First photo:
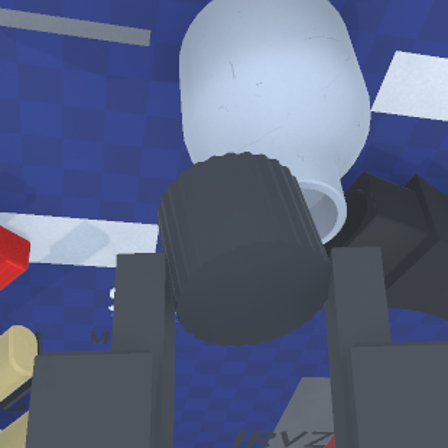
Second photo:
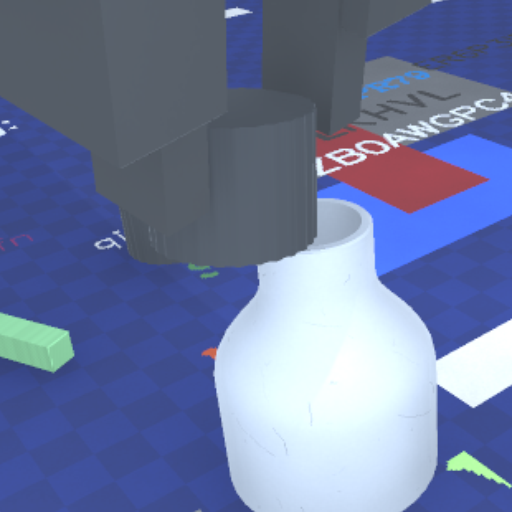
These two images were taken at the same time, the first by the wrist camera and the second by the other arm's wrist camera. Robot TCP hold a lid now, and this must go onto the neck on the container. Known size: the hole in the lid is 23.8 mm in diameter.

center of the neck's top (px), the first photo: (295, 220)
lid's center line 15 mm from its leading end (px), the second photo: (230, 152)
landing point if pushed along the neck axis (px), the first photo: (229, 204)

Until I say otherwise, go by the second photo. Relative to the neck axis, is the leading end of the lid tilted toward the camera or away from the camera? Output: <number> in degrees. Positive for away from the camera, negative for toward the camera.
-5.6

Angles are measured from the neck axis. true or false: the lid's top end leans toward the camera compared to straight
false
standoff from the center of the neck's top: 2.0 mm
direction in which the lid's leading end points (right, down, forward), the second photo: [-0.01, 0.92, 0.38]
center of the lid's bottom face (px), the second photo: (234, 234)
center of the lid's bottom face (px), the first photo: (230, 211)
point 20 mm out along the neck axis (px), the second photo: (303, 120)

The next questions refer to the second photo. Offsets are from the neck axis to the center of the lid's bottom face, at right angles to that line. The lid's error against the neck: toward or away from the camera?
Toward

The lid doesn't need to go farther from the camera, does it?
Yes, it does.
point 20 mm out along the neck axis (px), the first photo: (309, 294)

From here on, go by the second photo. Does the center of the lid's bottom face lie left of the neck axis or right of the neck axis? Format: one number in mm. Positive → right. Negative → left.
-14.2

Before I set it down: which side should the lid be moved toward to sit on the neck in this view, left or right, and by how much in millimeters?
Right, 14.2 millimeters
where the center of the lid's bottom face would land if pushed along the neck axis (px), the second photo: (235, 244)
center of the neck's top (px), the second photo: (312, 222)

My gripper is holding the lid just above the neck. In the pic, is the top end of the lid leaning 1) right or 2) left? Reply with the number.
1
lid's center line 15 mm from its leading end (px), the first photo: (246, 265)

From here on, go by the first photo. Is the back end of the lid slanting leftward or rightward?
It slants rightward.

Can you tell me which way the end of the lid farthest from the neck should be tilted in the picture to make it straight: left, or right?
Left
